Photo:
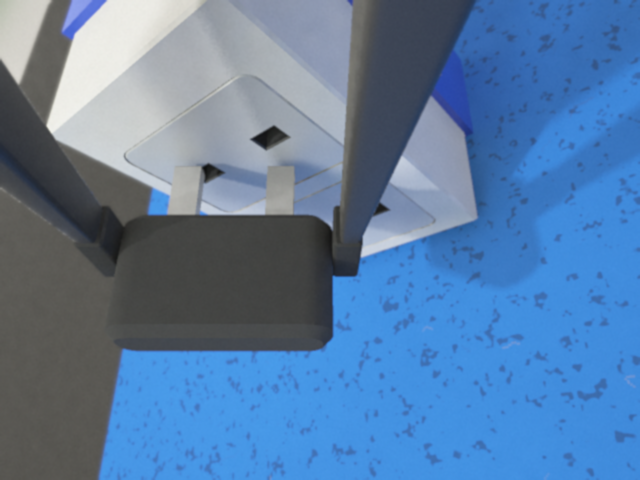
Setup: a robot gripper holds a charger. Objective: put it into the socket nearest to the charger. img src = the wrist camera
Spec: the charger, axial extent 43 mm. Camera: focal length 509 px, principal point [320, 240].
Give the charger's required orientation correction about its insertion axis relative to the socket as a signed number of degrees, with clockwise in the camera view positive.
-39°

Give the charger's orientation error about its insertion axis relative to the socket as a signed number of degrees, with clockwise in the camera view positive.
39°

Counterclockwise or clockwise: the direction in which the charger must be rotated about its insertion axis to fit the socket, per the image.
counterclockwise

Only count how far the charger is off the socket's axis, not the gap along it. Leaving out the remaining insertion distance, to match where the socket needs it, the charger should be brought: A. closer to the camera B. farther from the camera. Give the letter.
A

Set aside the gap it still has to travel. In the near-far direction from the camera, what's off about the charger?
It's too far from the camera.
